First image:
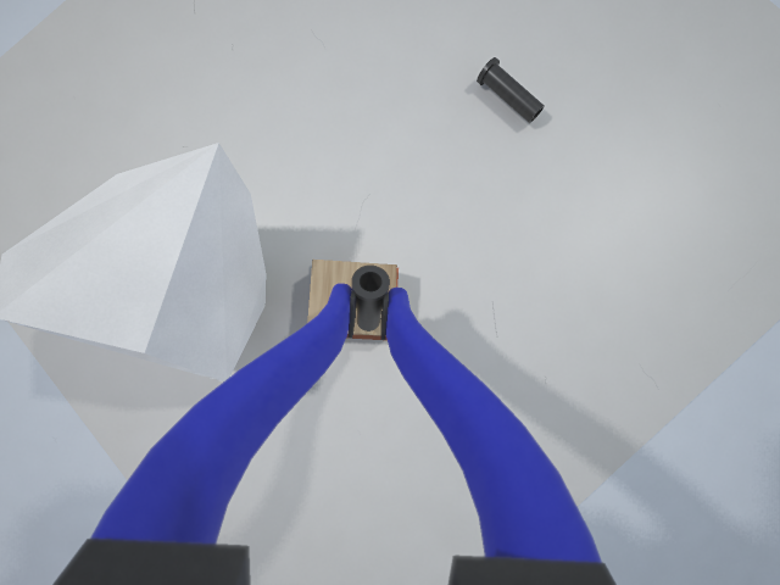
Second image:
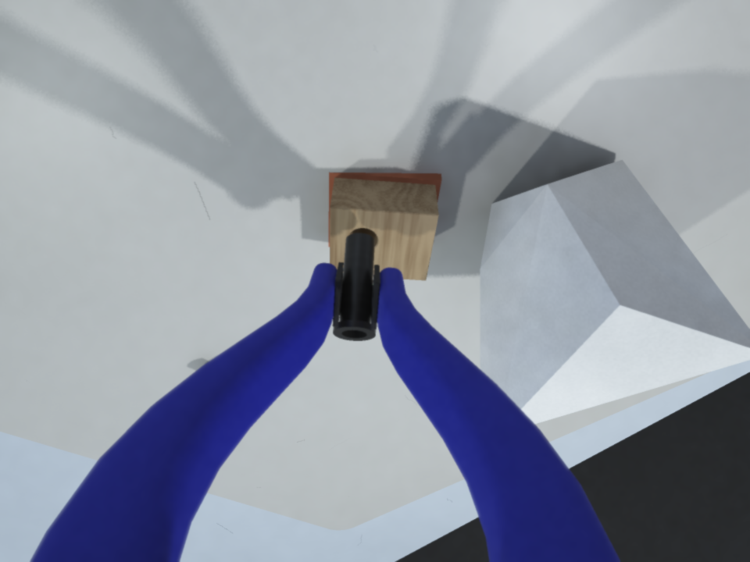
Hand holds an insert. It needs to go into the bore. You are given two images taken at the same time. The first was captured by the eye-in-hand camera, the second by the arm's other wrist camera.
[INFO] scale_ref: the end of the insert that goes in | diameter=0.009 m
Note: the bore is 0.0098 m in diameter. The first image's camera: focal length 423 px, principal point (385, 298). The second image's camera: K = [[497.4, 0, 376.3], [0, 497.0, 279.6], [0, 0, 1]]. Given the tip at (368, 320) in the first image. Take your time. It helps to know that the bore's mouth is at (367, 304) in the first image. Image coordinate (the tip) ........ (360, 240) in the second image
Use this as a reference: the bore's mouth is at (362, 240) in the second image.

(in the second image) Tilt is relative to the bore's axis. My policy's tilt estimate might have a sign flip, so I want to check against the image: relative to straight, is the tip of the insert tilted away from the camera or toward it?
The tip is tilted toward the camera.

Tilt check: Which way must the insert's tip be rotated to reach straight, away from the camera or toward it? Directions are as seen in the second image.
The tip must be rotated 21° away from the camera.

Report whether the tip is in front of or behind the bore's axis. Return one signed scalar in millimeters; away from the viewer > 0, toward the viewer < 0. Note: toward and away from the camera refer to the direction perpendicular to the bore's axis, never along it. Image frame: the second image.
-6.8
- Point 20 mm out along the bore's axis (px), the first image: (367, 299)
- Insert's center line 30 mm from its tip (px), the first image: (370, 282)
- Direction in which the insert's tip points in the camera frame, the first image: [-0.06, 0.45, 0.89]
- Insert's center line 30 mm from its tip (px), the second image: (354, 333)
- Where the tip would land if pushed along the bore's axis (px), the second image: (361, 223)
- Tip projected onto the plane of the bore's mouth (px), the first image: (368, 321)

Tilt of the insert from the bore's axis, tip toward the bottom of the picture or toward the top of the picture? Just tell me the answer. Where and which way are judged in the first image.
Down
